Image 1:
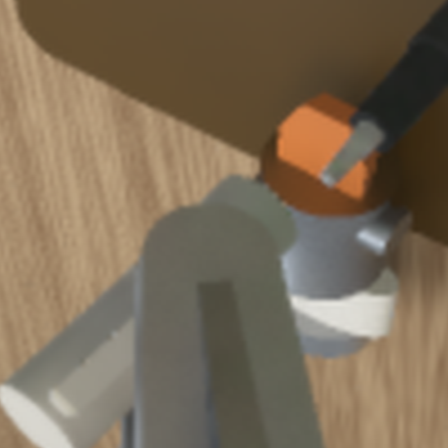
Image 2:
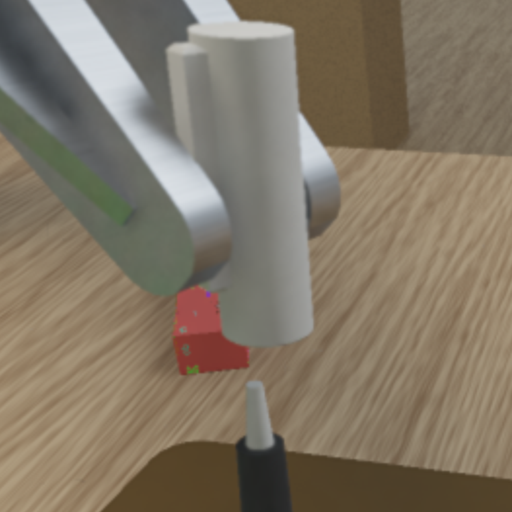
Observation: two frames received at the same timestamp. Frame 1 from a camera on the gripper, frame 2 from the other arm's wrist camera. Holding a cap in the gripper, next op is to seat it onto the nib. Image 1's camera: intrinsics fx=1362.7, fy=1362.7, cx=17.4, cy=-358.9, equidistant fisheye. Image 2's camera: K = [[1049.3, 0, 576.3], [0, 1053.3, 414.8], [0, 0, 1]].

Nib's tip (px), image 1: [327, 179]
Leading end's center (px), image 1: [260, 210]
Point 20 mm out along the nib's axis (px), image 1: [198, 312]
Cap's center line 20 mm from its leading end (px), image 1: [122, 345]
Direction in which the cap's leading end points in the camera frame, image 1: [0.71, -0.42, 0.57]
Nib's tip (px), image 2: [254, 384]
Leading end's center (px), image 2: [268, 330]
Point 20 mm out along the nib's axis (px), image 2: [237, 212]
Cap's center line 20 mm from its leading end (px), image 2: [251, 147]
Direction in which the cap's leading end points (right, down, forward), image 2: [-0.06, 0.88, 0.47]
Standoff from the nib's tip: 7.3 mm
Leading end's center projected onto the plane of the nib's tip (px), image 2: [273, 390]
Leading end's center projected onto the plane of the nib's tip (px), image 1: [305, 164]
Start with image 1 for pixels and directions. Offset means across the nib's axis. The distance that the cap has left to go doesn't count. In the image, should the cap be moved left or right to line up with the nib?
Right
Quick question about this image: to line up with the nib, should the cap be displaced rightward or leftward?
It should be displaced rightward.
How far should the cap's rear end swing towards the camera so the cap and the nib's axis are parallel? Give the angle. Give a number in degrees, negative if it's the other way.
0.0
